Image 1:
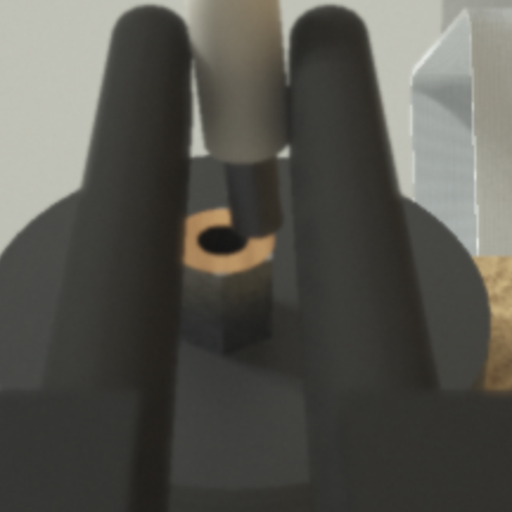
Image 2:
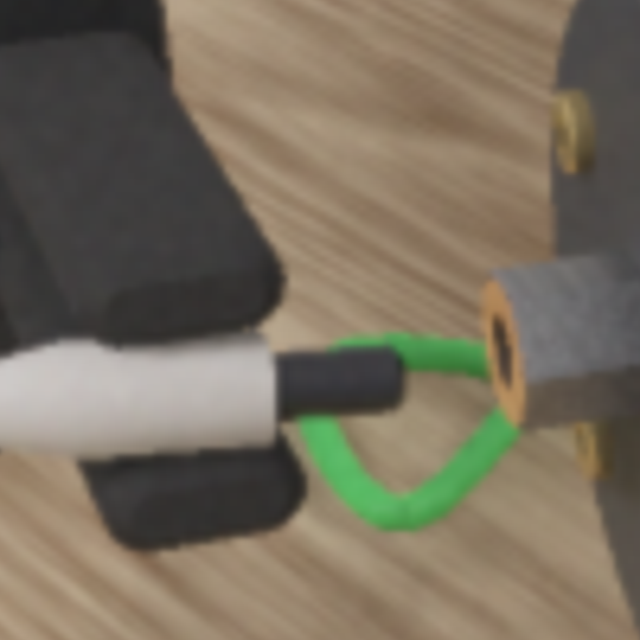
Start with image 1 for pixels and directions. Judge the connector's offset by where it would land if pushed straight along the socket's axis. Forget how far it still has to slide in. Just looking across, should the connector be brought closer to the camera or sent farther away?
farther away
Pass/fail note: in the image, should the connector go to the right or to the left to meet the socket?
To the left
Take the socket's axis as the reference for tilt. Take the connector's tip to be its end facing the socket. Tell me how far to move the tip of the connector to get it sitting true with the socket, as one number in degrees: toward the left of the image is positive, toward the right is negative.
6°
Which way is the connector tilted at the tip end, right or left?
Right
